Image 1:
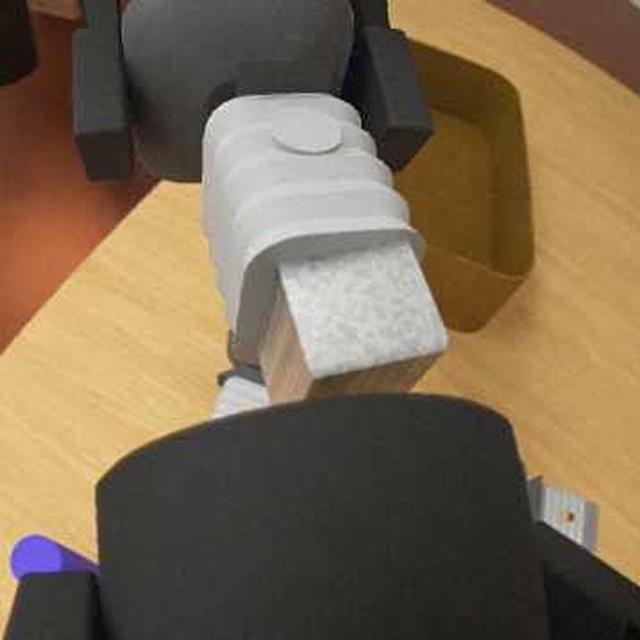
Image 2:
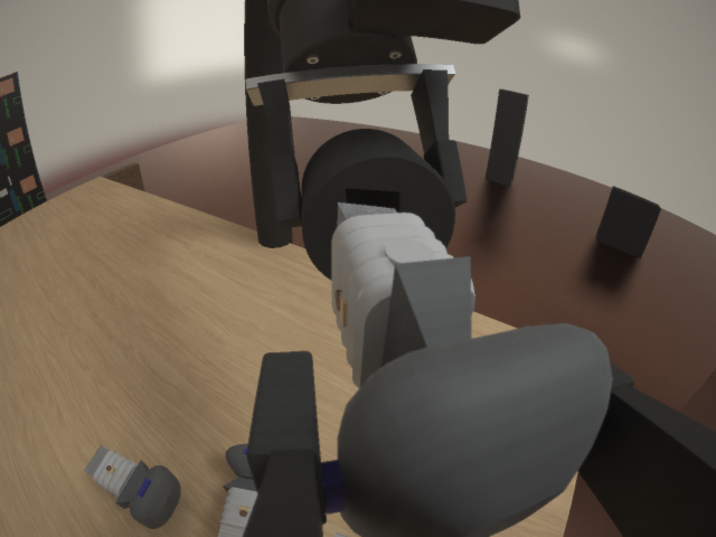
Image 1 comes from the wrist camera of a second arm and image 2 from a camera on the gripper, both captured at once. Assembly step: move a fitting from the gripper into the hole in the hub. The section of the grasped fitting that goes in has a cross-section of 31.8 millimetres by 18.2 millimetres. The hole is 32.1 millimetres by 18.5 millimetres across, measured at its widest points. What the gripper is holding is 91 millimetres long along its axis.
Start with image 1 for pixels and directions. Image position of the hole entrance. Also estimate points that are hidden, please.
(328, 467)
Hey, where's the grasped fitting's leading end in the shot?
(352, 404)
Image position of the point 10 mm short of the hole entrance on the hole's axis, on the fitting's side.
(316, 399)
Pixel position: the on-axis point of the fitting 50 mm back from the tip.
(268, 158)
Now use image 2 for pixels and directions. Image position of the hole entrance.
(374, 227)
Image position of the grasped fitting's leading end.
(363, 243)
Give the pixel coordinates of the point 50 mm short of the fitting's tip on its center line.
(419, 355)
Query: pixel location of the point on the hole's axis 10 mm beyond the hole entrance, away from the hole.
(380, 241)
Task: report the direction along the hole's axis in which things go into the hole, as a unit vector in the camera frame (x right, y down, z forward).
[-0.12, -0.59, 0.80]
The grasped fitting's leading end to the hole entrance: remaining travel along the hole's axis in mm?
9 mm
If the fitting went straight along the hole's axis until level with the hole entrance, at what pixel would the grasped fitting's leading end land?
(359, 230)
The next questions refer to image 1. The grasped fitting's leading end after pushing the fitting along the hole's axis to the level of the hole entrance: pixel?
(364, 465)
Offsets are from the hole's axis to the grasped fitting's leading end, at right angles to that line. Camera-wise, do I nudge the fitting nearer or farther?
nearer
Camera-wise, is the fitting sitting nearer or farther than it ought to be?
farther
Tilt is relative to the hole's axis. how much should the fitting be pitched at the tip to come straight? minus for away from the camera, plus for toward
+2°
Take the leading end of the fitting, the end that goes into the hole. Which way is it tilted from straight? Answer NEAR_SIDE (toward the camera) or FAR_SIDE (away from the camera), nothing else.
FAR_SIDE
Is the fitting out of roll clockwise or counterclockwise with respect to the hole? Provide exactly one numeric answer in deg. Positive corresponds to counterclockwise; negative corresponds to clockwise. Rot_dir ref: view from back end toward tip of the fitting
-6
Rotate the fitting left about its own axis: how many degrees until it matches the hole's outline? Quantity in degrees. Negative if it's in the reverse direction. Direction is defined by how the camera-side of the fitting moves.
-6
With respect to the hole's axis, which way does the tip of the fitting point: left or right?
right
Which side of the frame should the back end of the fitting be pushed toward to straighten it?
Right
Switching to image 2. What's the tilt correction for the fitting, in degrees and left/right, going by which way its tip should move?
5° right
